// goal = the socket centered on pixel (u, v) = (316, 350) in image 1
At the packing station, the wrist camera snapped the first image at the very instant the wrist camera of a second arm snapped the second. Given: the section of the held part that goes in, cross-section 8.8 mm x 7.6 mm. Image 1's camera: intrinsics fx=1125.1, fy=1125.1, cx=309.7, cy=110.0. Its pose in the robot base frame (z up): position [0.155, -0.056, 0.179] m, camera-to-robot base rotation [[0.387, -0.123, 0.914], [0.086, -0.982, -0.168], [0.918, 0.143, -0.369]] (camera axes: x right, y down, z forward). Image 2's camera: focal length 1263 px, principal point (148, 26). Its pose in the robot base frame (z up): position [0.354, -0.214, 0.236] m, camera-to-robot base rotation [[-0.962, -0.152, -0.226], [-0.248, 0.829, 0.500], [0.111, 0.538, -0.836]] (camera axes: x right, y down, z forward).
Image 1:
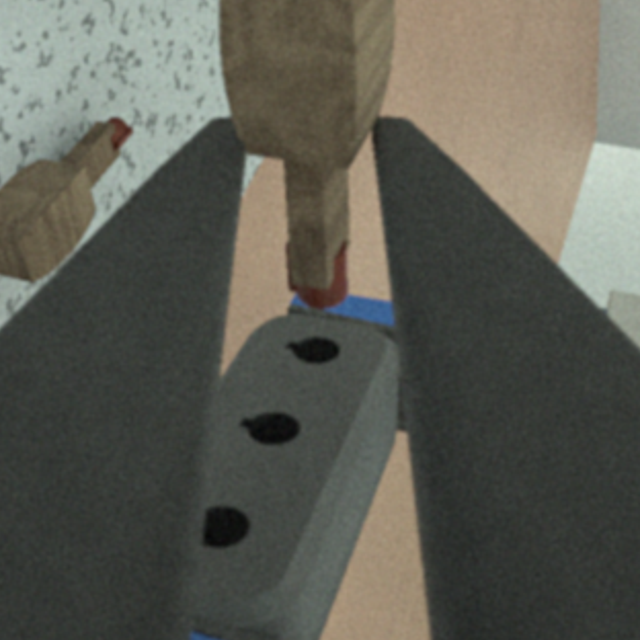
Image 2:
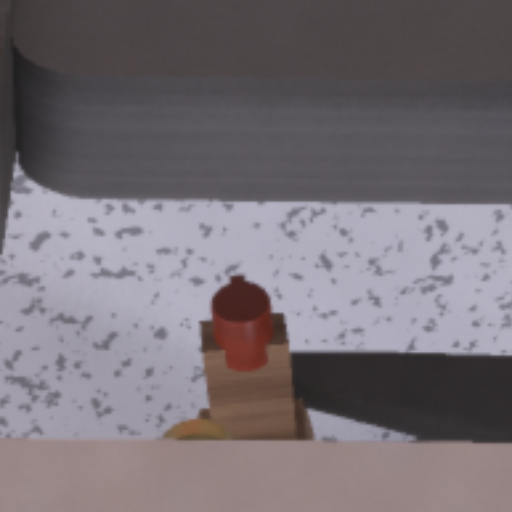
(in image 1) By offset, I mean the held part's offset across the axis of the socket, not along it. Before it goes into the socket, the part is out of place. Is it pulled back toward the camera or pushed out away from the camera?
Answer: Pulled back
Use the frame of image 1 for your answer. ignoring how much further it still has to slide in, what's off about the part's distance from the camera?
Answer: it's too close
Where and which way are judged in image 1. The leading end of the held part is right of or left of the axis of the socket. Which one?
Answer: right
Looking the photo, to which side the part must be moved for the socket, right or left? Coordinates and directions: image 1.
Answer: Left
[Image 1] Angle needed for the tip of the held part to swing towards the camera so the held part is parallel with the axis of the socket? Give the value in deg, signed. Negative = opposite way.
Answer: +8
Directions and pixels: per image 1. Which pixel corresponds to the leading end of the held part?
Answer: (322, 293)
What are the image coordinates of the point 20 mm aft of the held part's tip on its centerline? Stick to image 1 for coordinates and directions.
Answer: (317, 177)
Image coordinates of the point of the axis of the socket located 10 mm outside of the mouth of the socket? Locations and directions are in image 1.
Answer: (316, 297)
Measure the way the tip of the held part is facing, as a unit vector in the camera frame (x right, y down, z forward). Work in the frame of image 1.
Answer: [0.04, 0.87, 0.49]
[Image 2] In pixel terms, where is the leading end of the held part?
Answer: (240, 301)
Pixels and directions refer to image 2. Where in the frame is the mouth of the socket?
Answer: (119, 140)
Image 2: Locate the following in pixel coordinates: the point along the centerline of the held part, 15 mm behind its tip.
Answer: (249, 384)
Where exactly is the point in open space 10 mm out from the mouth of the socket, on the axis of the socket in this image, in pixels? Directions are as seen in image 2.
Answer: (118, 204)
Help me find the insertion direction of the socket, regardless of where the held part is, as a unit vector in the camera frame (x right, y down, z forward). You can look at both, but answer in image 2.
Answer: [0.03, -0.84, -0.54]
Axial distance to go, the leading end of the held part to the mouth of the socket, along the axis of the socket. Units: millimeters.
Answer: 20.7 mm
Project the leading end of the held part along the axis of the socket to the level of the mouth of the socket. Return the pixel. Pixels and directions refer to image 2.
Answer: (251, 172)
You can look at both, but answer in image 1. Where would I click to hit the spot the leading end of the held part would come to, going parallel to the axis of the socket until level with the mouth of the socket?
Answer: (322, 411)
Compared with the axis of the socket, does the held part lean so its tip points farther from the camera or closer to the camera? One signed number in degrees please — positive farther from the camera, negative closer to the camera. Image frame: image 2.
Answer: -1
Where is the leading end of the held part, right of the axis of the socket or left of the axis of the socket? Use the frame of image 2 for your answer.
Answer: right
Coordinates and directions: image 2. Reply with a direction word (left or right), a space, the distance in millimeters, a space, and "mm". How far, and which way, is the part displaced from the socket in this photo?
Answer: right 15.7 mm
